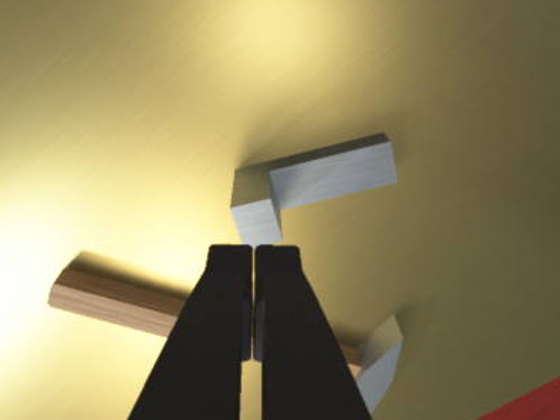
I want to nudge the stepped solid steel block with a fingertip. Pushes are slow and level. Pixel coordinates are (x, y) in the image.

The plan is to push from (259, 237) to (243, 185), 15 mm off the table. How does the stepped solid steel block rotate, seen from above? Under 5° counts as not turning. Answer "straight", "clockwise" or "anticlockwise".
clockwise
